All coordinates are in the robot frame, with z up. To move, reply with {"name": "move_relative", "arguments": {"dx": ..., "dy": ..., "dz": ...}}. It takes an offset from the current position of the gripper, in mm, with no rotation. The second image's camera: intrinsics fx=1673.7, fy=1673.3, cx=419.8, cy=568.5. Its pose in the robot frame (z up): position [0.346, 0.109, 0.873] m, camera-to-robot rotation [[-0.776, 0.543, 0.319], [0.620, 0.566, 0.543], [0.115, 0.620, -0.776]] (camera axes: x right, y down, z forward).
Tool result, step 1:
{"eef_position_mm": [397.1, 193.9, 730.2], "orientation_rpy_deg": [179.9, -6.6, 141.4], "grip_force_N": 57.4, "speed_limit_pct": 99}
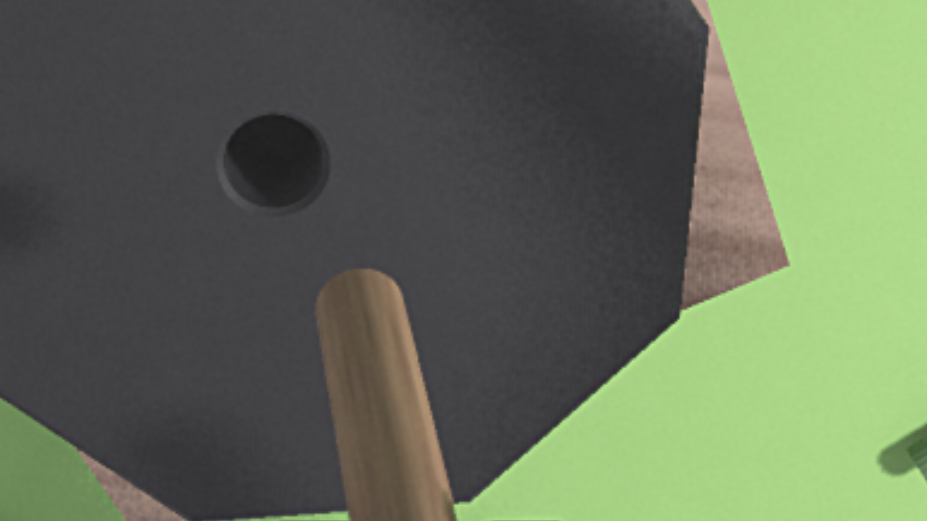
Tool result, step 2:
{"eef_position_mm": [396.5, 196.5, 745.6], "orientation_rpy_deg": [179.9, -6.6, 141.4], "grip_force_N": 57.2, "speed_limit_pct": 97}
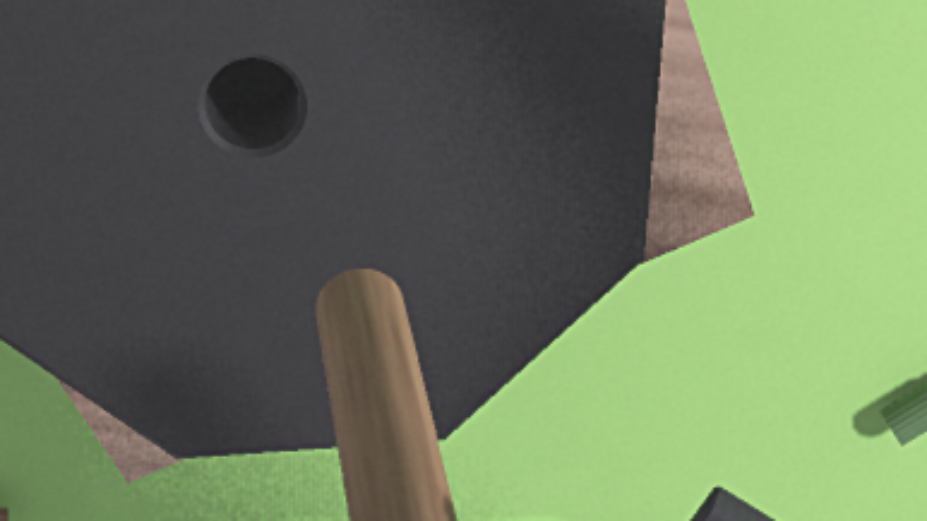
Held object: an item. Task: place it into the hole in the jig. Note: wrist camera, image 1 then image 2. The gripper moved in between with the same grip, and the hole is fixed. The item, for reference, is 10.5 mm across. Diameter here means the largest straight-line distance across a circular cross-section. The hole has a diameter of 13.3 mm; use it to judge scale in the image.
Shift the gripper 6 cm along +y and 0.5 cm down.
{"name": "move_relative", "arguments": {"dx": 0.0, "dy": 60.0, "dz": -5.0}}
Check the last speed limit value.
97%
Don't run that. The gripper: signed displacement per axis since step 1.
[-0.6, 2.6, 15.4]
